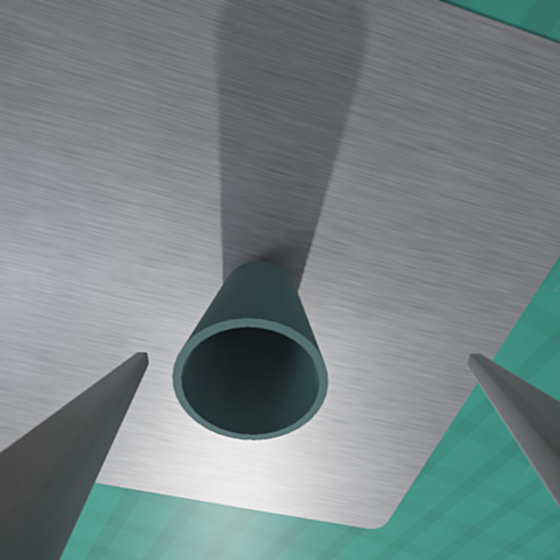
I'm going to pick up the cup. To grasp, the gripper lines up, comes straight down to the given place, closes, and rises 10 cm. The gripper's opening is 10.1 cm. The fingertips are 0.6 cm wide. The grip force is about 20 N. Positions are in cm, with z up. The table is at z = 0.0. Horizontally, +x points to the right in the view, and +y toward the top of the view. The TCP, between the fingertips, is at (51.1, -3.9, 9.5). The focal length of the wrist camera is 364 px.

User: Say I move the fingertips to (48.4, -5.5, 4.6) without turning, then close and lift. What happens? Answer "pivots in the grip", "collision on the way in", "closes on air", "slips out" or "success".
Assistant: success

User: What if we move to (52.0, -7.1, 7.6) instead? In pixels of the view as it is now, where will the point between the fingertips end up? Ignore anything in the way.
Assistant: (323, 392)

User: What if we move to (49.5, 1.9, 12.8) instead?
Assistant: (239, 197)
